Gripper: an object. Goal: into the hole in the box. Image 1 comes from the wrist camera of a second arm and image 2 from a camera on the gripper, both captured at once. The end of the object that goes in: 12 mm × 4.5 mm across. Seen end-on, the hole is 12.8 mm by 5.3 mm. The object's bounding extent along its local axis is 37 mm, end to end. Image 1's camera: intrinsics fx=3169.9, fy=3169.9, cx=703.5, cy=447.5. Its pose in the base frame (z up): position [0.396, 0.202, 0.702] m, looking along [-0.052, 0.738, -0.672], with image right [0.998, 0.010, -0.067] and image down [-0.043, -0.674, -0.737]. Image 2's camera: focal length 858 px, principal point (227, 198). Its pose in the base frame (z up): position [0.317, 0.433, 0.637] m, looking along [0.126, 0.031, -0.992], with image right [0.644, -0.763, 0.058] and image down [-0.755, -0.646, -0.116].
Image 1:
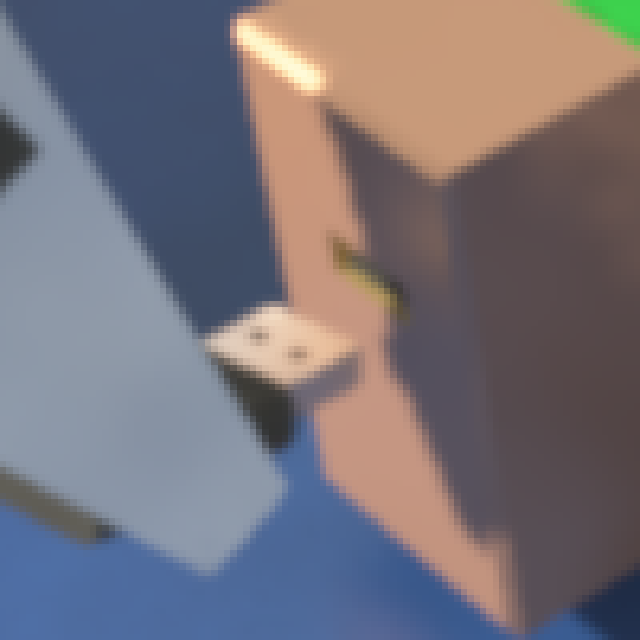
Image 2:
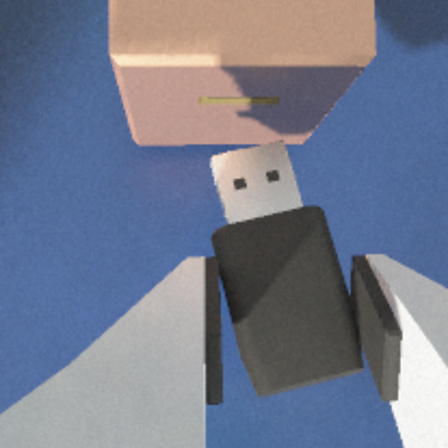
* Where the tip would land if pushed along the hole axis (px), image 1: (381, 308)
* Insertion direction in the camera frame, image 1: [0.76, -0.47, 0.44]
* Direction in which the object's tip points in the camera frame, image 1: [0.60, -0.38, 0.70]
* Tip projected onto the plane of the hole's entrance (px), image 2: (246, 105)
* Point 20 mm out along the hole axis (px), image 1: (201, 371)
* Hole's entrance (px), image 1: (368, 278)

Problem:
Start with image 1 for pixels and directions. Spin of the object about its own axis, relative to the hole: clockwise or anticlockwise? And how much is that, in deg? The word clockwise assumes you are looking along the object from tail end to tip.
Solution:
2 degrees anticlockwise
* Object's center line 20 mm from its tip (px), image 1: (173, 419)

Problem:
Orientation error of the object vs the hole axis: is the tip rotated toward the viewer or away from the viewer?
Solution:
Away
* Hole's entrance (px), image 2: (238, 101)
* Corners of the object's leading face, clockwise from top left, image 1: (274, 303), (364, 345), (363, 384), (274, 343)
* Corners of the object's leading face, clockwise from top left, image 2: (210, 155), (284, 138), (282, 149), (210, 166)

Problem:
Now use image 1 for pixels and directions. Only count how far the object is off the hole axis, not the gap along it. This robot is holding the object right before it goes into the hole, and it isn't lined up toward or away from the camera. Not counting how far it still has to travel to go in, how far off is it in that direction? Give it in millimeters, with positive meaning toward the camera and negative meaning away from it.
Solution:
-1 mm
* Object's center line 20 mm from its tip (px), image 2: (279, 270)
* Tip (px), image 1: (318, 344)

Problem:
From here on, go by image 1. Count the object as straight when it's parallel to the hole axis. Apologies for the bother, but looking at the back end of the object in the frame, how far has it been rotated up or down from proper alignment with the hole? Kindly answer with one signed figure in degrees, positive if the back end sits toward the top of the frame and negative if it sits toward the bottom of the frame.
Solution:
+2°

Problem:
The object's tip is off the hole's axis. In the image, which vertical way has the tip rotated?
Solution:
Down
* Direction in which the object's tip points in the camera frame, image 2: [-0.24, -0.91, 0.33]
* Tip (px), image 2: (247, 152)
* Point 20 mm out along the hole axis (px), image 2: (240, 227)

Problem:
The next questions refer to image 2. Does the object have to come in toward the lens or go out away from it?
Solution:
in

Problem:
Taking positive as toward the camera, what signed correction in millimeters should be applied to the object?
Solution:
+3 mm
